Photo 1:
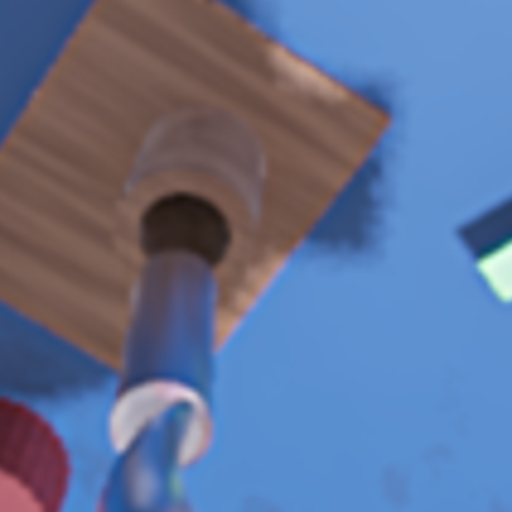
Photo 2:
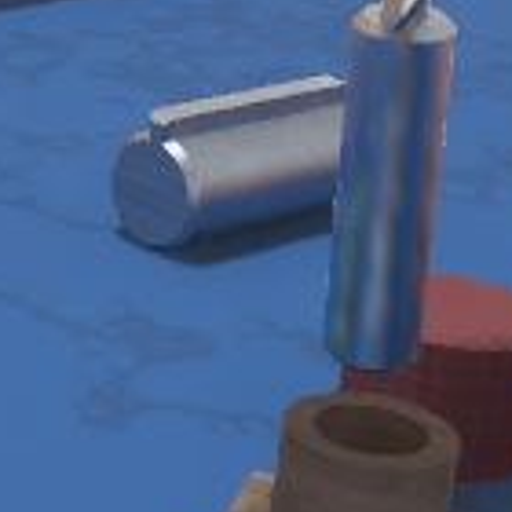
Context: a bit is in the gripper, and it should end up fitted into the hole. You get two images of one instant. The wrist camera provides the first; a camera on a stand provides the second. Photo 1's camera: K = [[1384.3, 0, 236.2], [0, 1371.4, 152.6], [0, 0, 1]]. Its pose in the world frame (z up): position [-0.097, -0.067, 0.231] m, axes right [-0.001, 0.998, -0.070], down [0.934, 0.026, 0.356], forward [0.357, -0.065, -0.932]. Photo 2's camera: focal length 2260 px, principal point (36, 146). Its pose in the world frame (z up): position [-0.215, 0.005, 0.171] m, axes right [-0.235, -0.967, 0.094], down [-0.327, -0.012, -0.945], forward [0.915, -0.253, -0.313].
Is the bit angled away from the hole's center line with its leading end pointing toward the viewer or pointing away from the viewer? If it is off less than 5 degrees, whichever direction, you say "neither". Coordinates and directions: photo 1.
neither
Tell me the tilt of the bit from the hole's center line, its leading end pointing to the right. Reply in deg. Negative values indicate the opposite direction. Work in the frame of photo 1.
-3
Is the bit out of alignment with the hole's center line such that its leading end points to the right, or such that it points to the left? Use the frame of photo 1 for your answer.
left
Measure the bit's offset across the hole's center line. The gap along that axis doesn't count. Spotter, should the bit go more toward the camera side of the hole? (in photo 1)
Yes
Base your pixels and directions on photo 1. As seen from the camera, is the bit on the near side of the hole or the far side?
far
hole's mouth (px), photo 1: (184, 235)
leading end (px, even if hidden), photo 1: (175, 284)
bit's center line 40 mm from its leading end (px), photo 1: (158, 457)
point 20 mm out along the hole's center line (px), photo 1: (164, 310)
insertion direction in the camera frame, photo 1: [0.07, -0.36, 0.93]
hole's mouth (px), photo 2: (371, 429)
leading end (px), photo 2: (370, 355)
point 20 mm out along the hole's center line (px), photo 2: (400, 240)
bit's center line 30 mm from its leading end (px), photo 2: (399, 72)
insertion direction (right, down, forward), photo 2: [-0.09, 0.95, 0.31]
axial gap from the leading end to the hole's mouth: 6.4 mm
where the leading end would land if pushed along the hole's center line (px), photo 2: (361, 413)
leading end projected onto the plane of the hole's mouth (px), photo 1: (181, 261)
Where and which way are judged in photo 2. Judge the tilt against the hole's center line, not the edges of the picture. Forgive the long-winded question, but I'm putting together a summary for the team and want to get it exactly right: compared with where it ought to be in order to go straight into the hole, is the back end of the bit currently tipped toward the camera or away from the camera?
Toward
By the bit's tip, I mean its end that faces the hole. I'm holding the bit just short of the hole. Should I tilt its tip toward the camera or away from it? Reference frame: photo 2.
Toward the camera.
